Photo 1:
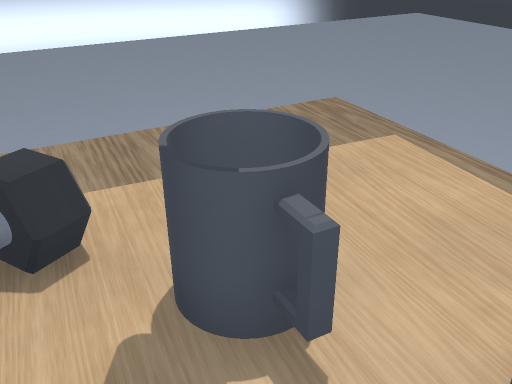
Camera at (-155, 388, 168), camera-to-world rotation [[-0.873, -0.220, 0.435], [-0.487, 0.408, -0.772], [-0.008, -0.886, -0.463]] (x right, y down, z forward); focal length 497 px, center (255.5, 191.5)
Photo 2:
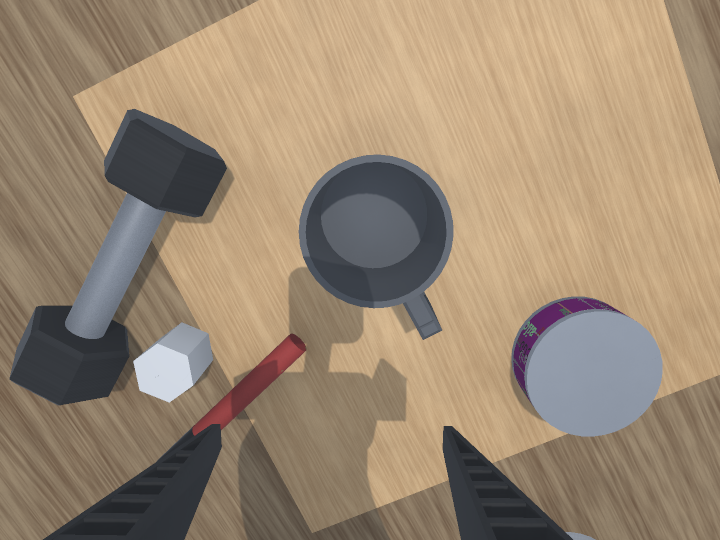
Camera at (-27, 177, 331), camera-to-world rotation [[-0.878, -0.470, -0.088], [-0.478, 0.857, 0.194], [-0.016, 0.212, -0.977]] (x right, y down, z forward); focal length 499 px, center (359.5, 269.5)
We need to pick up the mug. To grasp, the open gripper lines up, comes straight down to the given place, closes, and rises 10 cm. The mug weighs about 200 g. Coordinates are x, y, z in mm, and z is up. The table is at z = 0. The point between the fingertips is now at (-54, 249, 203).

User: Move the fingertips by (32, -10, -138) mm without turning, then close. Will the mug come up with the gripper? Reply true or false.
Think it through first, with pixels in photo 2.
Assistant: Open fingertips: (248, 259) and (363, 259)
Their height above the table: 65 mm
Way in: clear.
The fingers overlap it by 21 mm from their tips.
Width at the pads: 9 mm
Once gripped, the pads press on it head-on.
Weight: about 200 g
Center of mass: (379, 231), 37 mm horizontally from the middle of where it's gripped
The pads can hold that.
Answer: true

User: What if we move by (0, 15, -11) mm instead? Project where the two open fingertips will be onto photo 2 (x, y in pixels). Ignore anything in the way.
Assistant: (211, 453) and (413, 455)

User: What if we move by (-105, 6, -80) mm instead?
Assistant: (469, 453) and (606, 454)

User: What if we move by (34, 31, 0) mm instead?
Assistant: (71, 468) and (287, 471)

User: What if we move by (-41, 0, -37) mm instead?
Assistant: (352, 431) and (526, 432)
